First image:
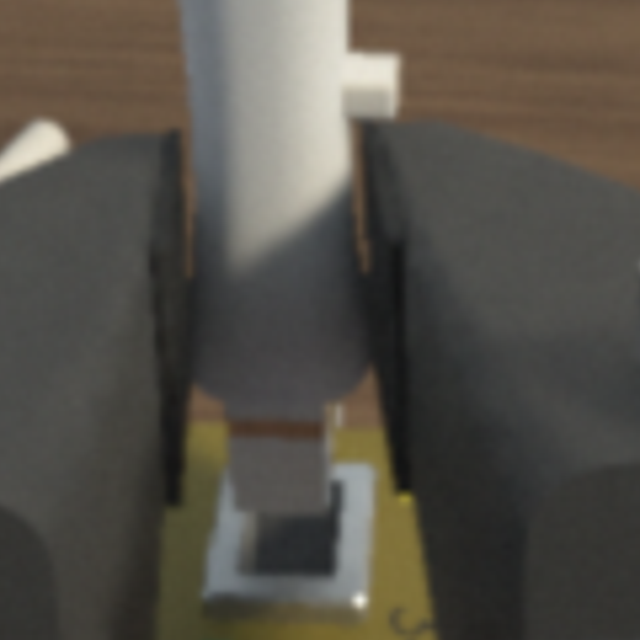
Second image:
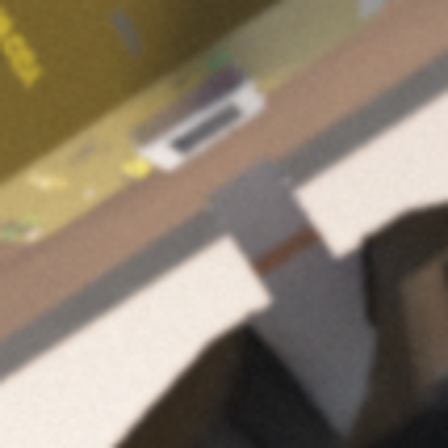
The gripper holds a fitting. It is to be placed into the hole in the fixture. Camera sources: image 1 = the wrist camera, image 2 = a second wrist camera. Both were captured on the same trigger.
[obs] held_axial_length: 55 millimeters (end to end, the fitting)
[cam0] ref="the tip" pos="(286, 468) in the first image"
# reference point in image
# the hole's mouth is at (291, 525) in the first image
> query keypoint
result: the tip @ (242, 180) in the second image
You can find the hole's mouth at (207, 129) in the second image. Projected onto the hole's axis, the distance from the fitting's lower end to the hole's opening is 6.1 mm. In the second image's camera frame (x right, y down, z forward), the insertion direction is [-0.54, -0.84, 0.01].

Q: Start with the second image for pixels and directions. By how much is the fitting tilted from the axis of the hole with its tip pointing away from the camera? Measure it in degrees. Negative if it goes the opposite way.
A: 0
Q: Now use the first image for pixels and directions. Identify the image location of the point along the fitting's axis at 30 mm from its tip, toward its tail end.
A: (270, 133)
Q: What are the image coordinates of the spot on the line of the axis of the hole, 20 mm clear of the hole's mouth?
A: (283, 321)
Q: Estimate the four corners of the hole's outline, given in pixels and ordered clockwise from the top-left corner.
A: (249, 476), (345, 479), (336, 578), (234, 574)
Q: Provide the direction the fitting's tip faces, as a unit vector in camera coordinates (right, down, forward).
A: [0.03, 0.85, 0.53]
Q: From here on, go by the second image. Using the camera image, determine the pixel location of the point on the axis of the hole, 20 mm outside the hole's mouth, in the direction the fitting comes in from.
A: (317, 302)
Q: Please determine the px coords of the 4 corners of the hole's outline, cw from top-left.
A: (164, 145), (233, 100), (246, 115), (183, 156)
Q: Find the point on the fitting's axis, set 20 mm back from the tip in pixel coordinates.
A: (353, 352)
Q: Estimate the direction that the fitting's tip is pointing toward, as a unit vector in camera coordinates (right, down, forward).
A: [-0.55, -0.84, 0.01]
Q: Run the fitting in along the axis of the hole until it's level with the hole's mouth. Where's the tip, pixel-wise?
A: (208, 128)
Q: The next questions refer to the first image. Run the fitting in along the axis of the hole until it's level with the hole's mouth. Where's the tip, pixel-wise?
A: (288, 527)
